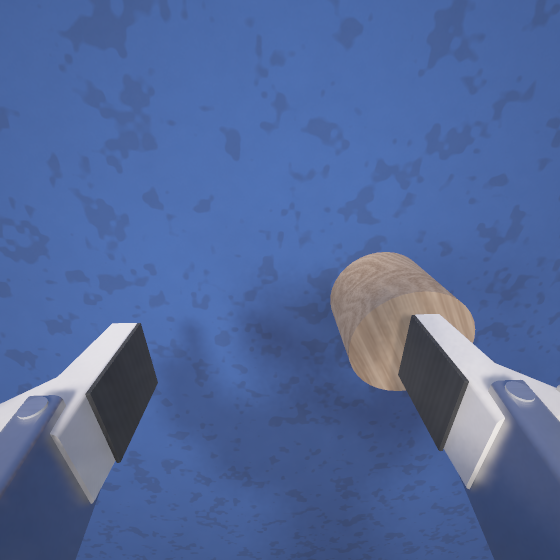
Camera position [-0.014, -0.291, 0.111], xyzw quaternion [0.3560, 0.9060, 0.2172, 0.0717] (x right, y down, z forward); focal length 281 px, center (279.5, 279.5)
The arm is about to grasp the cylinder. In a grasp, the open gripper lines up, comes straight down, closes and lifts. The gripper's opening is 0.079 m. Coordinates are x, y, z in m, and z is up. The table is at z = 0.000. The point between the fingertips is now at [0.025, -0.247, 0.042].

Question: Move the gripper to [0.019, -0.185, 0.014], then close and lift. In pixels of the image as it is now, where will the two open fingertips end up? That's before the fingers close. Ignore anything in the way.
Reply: [292, 381] and [459, 375]

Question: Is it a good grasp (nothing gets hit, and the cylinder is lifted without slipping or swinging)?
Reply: No.
